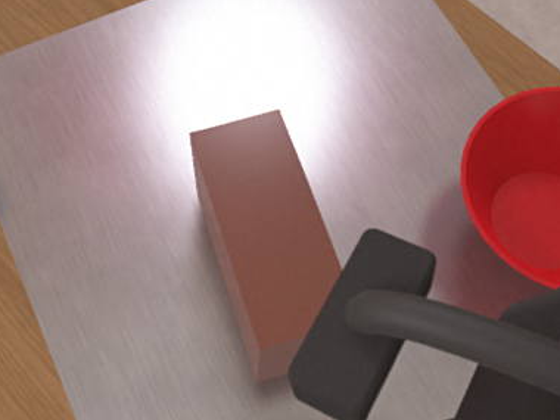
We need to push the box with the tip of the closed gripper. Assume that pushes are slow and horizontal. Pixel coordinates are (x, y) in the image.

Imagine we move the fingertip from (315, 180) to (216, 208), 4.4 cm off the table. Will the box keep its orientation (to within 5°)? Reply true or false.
false

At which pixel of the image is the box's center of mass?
(268, 248)

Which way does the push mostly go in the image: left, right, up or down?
left
